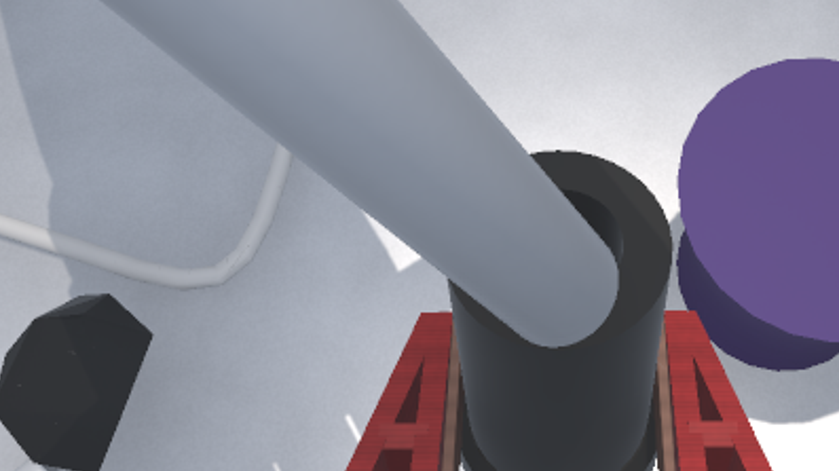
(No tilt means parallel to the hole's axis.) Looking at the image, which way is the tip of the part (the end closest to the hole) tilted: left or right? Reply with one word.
right
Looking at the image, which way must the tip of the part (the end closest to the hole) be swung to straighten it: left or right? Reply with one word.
left
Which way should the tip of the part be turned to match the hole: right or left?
Left
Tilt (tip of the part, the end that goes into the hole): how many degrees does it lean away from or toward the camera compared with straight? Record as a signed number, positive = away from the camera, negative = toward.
8.8°
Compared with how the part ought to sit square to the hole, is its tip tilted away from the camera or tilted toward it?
Away from the camera
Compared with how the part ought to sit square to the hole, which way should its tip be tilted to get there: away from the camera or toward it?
Toward it
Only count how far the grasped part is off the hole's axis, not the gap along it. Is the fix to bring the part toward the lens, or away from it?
Away from the lens, 4.9 mm.
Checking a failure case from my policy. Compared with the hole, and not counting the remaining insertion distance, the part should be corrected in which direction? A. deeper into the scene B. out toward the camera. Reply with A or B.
A
